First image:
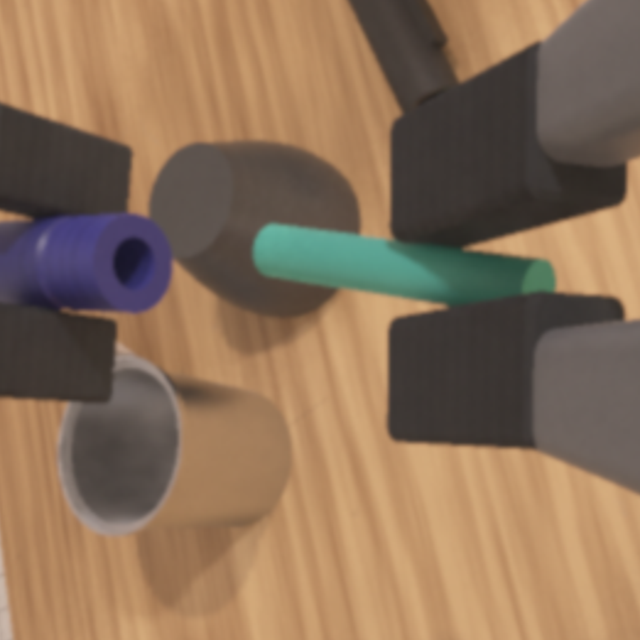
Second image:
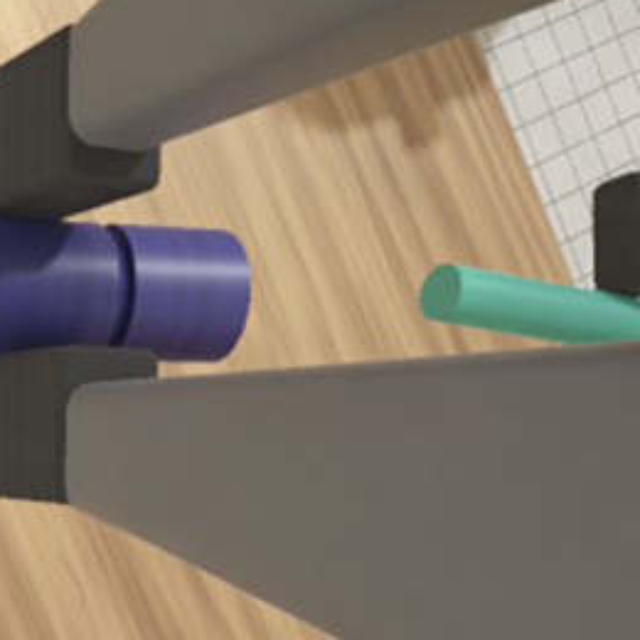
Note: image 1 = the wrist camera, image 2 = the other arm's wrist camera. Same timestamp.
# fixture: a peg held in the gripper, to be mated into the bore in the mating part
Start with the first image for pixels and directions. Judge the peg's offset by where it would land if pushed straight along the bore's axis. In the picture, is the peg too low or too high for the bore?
It's too high in the picture.
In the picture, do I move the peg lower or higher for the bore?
Move it lower in the picture.
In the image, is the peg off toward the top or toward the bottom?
Top
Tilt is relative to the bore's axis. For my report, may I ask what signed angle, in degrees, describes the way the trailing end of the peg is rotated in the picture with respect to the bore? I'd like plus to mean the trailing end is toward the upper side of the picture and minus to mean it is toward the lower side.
-7°
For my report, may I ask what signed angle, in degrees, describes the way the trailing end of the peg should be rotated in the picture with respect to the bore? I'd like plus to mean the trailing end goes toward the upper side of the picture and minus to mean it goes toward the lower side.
+7°
